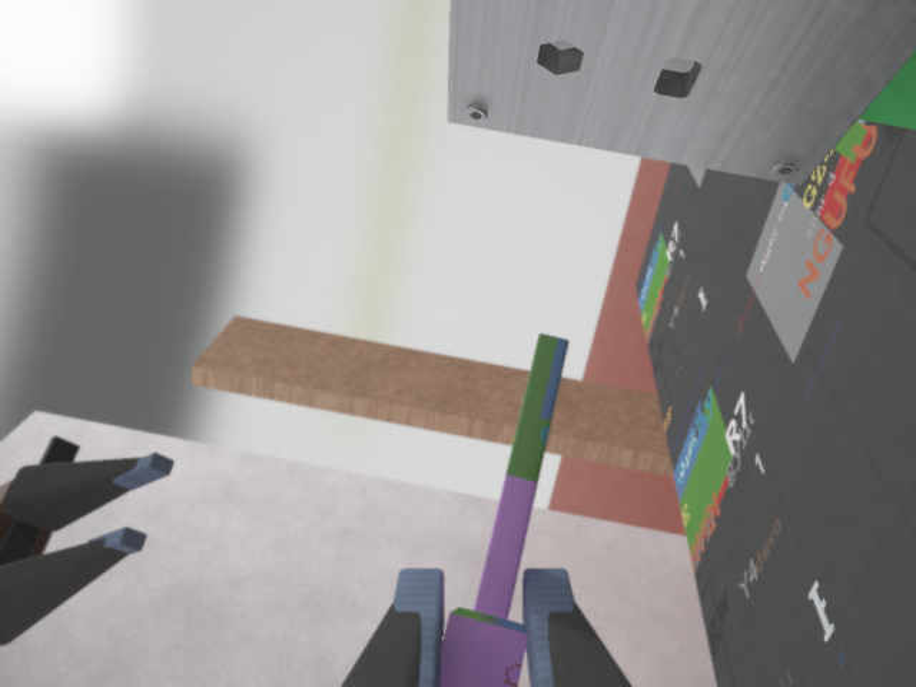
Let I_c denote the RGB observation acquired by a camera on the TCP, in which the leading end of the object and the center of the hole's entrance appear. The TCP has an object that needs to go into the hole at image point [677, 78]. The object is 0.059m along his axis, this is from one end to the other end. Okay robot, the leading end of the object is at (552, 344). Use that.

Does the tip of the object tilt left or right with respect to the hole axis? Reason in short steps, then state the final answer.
Tip at (552, 344)
30 mm back along its center line: (507, 538)
If it were straight, that would be at (521, 541)
The difference has a component of 14.6 px left
At about 7.11 px/mm, that's 14.6 / 7.11 = 2.1 mm
Its tail end leans asin(2.1 / 30) = 4° that way, so its tip points right
Final answer: Right
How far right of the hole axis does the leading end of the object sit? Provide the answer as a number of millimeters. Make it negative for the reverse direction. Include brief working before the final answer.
Tip at (552, 344), hole at (677, 78)
Gap along the axis ≈ 43.5 mm
Pushed straight in, it lands at (587, 115)
Its miss has a component of 84.5 px left
Scale that way ≈ 6.09 px/mm
Offset = 84.5 / 6.09 = 13.9 mm
Final answer: -13.9
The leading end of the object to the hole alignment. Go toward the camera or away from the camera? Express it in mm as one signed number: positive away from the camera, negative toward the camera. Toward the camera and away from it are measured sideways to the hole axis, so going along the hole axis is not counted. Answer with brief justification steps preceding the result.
Tip at (552, 344), hole at (677, 78)
Gap along the axis ≈ 43.5 mm
Pushed straight in, it lands at (587, 115)
Its miss has a component of 42.9 px away from the camera
Scale that way ≈ 4.04 px/mm
Offset = 42.9 / 4.04 = 10.6 mm
Final answer: -10.6
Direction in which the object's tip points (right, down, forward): [0.25, -0.91, 0.33]
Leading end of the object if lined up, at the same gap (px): (651, 329)
